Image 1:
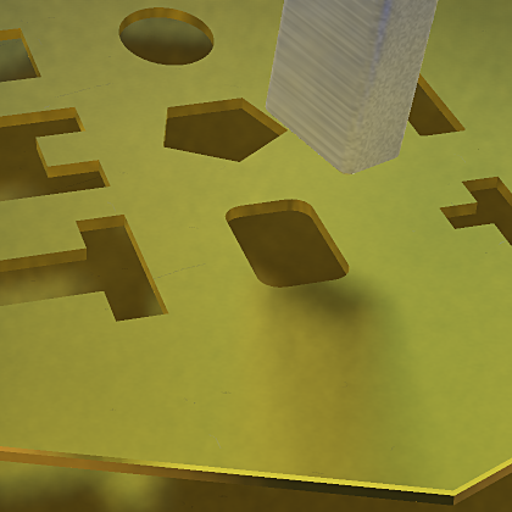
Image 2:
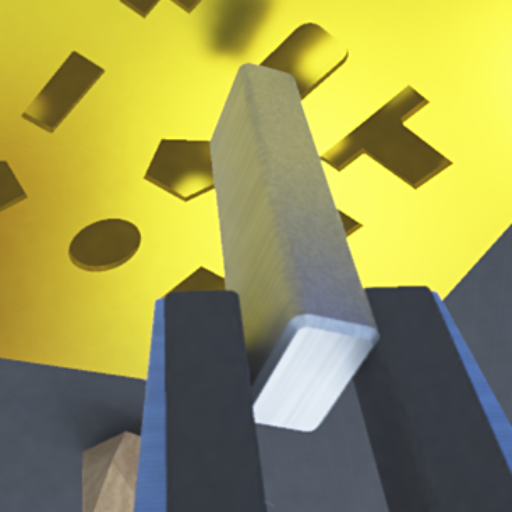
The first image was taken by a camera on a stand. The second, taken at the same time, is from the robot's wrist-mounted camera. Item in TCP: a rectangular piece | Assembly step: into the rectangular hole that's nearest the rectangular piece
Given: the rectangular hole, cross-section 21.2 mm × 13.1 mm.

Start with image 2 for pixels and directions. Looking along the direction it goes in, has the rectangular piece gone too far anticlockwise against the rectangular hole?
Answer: Yes
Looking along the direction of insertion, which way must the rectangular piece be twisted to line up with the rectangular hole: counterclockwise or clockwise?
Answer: clockwise
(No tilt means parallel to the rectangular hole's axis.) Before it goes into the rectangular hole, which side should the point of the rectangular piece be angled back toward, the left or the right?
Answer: It should be angled back toward the right.
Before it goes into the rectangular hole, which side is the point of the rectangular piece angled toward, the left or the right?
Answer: It's angled toward the left.
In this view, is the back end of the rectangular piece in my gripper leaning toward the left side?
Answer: No
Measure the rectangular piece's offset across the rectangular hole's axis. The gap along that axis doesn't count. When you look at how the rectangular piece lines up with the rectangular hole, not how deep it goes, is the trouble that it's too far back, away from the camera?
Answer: No
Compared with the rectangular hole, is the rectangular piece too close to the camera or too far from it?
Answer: Too close
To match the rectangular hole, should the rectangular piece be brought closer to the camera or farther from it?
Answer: Farther
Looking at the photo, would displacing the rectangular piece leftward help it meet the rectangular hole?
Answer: No
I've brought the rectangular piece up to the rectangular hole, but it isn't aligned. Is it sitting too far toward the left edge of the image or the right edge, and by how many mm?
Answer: The left edge, 9.1 mm
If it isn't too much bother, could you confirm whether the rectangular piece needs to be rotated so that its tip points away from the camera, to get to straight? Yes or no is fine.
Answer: No
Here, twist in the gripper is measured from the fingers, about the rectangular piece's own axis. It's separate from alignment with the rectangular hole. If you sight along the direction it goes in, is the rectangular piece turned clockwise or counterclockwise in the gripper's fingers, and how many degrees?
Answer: Clockwise, 18 degrees
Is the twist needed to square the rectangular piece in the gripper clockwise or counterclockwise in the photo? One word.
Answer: counterclockwise
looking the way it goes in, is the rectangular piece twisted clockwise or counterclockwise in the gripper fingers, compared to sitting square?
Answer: clockwise
